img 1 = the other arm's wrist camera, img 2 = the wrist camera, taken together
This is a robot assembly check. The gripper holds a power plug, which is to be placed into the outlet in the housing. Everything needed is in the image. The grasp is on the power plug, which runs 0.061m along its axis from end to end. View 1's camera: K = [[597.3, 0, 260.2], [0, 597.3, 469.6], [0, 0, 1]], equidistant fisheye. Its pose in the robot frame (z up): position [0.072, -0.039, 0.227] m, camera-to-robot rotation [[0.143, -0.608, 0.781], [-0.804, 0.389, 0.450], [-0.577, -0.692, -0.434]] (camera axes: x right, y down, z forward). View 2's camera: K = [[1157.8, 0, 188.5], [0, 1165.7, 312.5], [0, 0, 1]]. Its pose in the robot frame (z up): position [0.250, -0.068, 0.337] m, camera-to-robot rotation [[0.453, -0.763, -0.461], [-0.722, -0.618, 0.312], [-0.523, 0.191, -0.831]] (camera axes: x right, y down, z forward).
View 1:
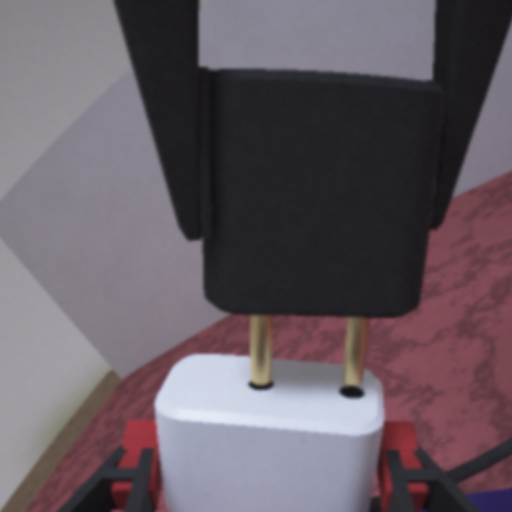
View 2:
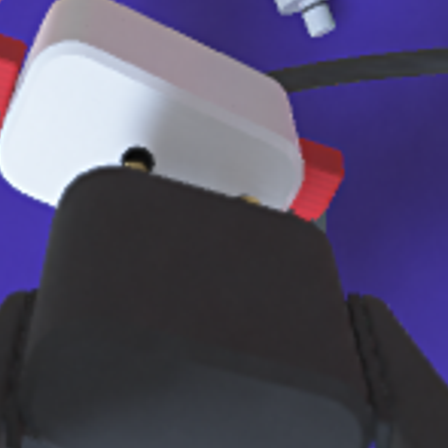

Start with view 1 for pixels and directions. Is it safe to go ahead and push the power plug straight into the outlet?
No. Turn the power plug 8.7° clockwise, as seen from its tail end. Then slide it straight in.
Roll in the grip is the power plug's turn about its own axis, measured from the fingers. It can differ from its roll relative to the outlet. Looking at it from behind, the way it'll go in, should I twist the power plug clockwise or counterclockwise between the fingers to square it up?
counterclockwise
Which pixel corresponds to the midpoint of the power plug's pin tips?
(306, 381)
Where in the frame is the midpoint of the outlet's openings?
(306, 388)
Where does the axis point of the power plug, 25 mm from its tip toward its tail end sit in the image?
(314, 266)
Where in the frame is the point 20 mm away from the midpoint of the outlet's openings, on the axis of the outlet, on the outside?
(311, 298)
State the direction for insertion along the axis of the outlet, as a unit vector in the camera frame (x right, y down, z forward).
[-0.02, 0.79, 0.62]
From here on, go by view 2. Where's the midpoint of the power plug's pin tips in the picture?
(191, 190)
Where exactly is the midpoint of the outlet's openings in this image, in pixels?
(191, 186)
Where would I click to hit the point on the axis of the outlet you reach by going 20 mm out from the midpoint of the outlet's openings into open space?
(192, 246)
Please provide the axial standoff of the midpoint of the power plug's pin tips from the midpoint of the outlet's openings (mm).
1.6
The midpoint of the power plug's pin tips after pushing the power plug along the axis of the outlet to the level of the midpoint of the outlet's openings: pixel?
(191, 186)
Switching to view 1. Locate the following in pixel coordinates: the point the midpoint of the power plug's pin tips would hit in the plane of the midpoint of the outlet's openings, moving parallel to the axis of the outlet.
(306, 387)
